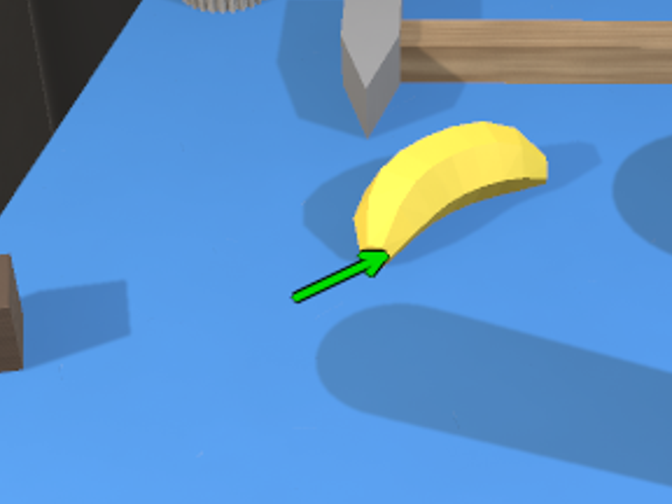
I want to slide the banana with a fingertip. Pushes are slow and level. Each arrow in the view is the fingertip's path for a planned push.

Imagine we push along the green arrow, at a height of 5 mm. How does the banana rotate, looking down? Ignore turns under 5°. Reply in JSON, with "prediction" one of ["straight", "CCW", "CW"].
{"prediction": "straight"}
